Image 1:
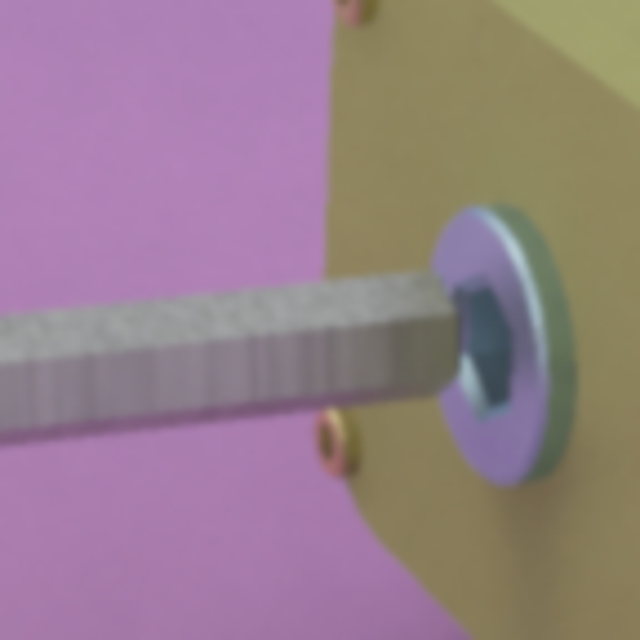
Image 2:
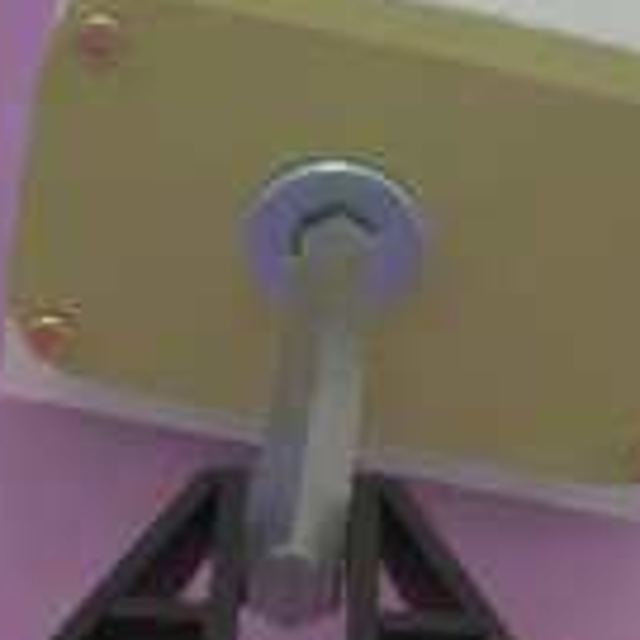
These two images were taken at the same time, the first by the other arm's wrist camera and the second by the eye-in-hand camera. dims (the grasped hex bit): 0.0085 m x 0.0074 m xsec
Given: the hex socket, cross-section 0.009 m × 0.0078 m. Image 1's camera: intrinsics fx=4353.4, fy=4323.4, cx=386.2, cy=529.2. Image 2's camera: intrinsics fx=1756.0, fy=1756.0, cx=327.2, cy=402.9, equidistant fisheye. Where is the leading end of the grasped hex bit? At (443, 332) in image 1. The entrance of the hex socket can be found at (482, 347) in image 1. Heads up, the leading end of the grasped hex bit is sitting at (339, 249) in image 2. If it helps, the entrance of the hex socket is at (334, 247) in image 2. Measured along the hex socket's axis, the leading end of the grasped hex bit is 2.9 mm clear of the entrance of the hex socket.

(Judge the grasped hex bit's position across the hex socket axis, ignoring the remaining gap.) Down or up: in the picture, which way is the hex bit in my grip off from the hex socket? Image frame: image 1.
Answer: up

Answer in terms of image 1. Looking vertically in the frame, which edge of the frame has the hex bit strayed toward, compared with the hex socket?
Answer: The top edge

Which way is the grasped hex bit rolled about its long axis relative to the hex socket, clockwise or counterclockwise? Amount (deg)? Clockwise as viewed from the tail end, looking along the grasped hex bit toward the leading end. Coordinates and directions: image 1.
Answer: counterclockwise, 10°

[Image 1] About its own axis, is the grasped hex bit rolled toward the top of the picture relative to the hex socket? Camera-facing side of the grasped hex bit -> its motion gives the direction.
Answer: yes
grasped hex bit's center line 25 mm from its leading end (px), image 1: (74, 373)
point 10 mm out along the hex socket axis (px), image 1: (340, 366)
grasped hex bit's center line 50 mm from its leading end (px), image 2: (292, 572)
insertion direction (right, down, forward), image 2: [0.03, -0.57, 0.82]
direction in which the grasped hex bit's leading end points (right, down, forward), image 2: [0.07, -0.55, 0.83]
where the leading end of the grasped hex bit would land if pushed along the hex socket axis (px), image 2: (340, 235)
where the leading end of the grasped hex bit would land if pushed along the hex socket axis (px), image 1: (484, 327)
